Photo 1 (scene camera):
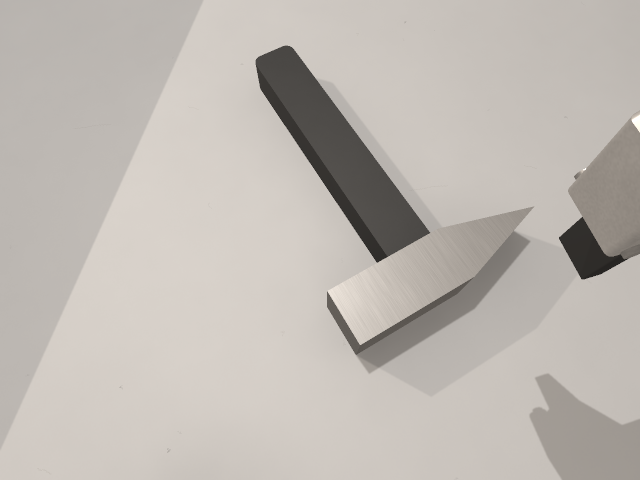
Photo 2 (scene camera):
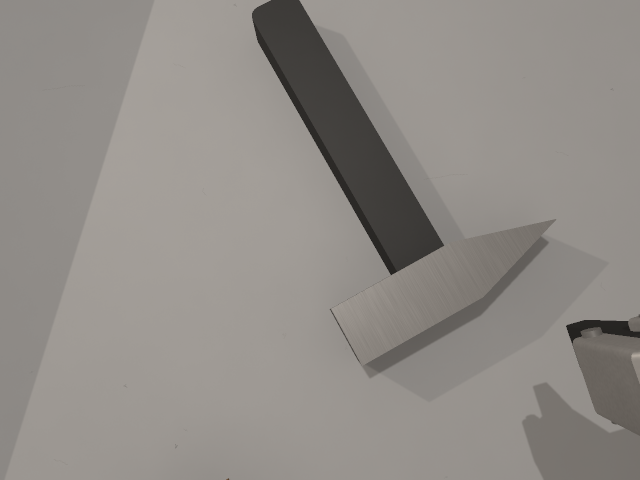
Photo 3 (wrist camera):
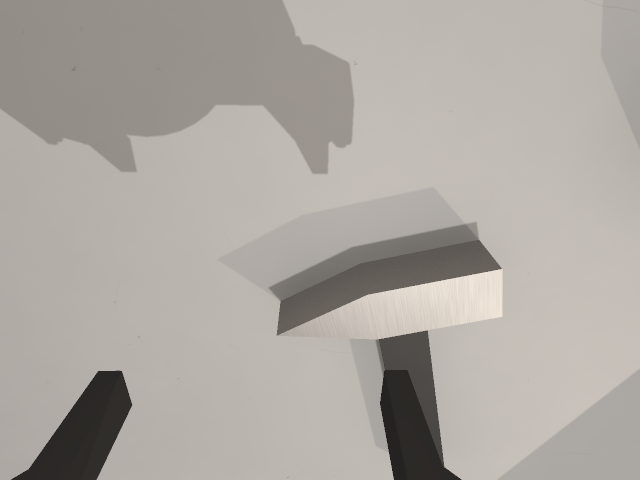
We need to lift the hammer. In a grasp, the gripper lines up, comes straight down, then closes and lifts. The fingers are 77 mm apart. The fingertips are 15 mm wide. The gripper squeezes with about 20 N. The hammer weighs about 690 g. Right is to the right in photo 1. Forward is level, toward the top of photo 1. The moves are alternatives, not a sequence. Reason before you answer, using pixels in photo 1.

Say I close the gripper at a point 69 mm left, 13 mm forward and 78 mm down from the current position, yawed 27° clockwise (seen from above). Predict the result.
Open fingertips: (351, 252) and (505, 277)
Their height above the table: 26 mm
Way in: clear.
The fingers overlap it by 4 mm from their tips.
They meet a corner or a slope.
That's too steep for friction to hold.
Answer: It slips out of the fingers as they lift.

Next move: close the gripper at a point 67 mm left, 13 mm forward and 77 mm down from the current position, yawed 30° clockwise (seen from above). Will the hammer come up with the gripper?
Open fingertips: (357, 247) and (511, 282)
Their height above the table: 27 mm
Way in: clear.
The fingers overlap it by 3 mm from their tips.
They meet a corner or a slope.
That's too steep for friction to hold.
Answer: No.
